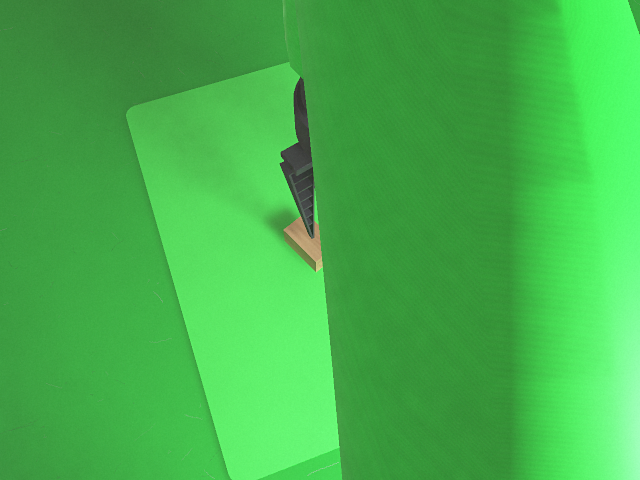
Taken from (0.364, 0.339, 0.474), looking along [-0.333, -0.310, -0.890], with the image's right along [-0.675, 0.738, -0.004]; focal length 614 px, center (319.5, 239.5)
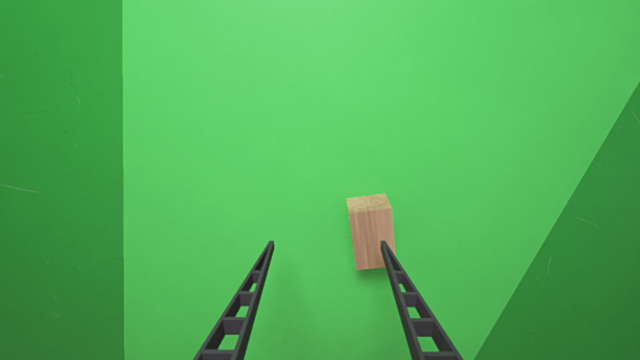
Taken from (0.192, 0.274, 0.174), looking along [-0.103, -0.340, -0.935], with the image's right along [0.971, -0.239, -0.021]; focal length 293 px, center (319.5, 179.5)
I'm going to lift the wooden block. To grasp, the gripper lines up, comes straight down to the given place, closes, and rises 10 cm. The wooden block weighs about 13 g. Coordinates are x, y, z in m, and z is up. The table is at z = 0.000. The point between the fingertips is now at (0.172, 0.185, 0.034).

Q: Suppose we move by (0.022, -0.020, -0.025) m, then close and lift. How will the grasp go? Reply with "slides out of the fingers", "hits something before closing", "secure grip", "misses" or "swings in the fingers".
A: secure grip

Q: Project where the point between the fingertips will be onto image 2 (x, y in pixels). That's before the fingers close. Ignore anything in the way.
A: (366, 242)
